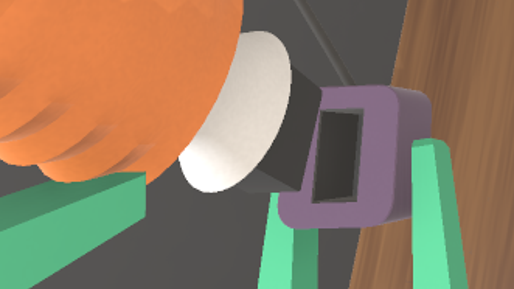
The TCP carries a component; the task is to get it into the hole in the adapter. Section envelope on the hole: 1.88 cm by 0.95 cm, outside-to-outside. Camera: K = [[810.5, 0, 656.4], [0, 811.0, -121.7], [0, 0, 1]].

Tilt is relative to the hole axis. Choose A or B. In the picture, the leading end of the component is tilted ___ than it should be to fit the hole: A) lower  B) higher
A
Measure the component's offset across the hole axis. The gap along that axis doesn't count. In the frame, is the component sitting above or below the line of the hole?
Above
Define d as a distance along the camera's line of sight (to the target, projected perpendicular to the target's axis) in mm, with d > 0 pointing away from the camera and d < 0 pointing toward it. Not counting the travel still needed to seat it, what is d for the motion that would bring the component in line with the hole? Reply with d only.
4
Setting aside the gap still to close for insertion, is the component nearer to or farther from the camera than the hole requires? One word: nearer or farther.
nearer
